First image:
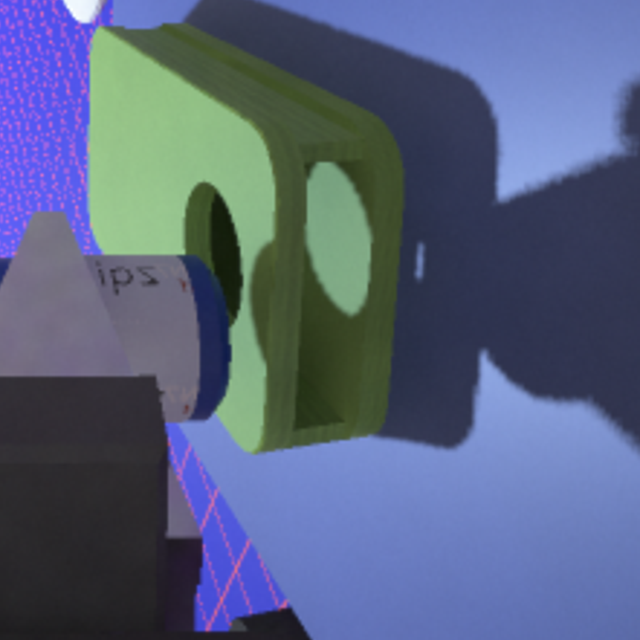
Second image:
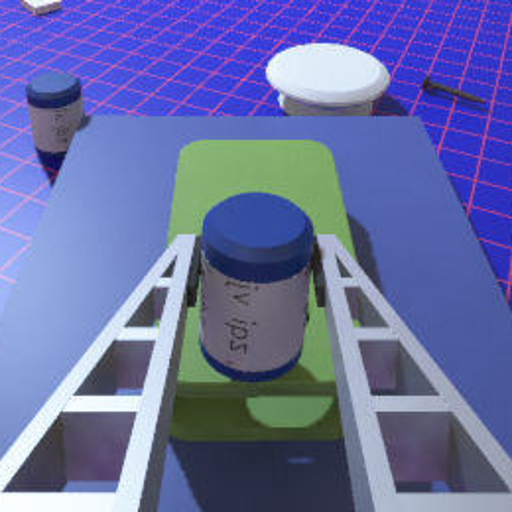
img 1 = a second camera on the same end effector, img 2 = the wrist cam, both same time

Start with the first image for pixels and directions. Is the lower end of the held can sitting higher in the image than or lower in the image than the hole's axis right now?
lower

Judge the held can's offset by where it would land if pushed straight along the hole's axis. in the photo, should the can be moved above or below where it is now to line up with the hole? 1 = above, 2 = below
1

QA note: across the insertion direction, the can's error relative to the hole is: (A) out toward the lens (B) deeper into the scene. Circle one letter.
A

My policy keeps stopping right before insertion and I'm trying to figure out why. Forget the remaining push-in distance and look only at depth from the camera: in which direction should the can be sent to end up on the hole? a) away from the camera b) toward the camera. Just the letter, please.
a

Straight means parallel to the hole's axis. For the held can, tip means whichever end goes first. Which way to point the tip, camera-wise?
Away from the camera.

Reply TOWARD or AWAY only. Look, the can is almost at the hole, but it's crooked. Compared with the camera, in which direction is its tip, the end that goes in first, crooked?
TOWARD

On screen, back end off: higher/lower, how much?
Higher, 5°

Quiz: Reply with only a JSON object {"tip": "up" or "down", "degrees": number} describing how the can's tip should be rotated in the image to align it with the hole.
{"tip": "up", "degrees": 5}
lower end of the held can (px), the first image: (210, 334)
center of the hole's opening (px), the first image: (211, 255)
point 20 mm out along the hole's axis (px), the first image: (92, 267)
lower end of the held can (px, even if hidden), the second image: (250, 346)
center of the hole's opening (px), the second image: (263, 305)
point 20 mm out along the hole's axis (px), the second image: (265, 243)
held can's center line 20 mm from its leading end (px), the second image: (255, 270)
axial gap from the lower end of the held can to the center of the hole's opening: 7.6 mm
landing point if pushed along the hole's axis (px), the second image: (250, 370)
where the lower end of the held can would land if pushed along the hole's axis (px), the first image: (259, 328)
